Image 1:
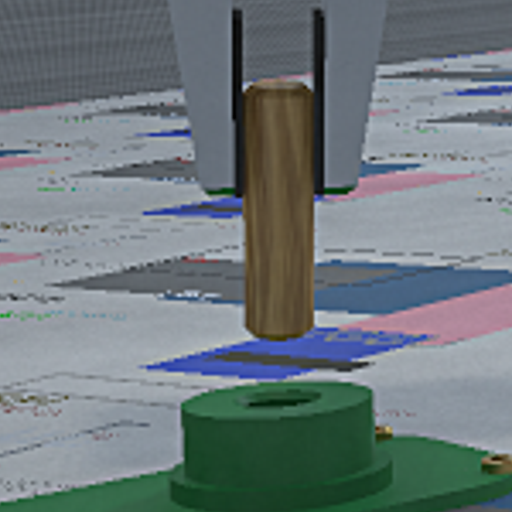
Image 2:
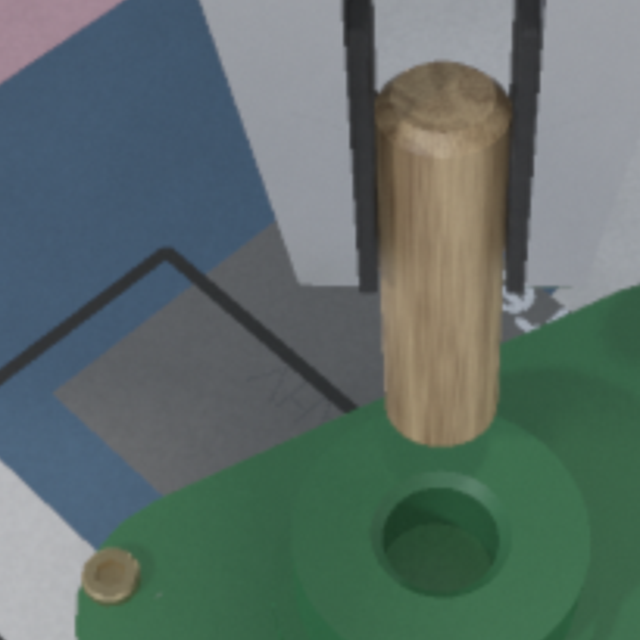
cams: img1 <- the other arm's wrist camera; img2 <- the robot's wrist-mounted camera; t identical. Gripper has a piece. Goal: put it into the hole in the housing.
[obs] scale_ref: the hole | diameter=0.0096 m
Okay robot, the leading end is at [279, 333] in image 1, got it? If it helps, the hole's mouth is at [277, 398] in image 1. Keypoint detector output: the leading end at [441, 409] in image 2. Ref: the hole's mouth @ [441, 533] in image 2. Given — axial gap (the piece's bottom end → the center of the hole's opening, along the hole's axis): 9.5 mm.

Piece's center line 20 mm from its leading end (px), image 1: [278, 179]
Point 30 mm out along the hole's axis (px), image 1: [265, 167]
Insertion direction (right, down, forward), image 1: [0.03, 1.00, 0.09]
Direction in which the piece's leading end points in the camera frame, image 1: [-0.03, 0.98, 0.19]
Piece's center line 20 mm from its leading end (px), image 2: [442, 231]
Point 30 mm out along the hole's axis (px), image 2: [462, 328]
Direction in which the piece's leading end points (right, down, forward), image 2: [0.00, 0.57, 0.82]
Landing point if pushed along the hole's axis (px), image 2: [435, 468]
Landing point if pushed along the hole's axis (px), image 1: [282, 407]
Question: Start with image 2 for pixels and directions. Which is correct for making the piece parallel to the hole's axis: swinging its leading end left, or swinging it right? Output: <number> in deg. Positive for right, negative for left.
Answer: -3
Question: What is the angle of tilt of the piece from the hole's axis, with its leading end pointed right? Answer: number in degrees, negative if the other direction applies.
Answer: 3
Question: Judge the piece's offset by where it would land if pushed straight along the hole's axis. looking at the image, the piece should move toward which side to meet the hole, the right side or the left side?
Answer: the right side
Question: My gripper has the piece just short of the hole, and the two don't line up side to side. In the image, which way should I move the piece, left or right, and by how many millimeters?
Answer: Right, 1.0 mm
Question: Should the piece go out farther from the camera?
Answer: No
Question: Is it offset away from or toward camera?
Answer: Away
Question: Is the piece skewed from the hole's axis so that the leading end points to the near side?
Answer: Yes
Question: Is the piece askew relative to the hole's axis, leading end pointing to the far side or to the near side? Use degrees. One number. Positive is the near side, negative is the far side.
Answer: 6
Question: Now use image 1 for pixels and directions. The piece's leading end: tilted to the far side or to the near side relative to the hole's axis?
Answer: Far side
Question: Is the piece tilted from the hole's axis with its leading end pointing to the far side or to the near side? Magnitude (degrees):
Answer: Far side, 7 degrees
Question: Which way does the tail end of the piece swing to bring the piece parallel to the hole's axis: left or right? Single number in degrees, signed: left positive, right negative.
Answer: 3
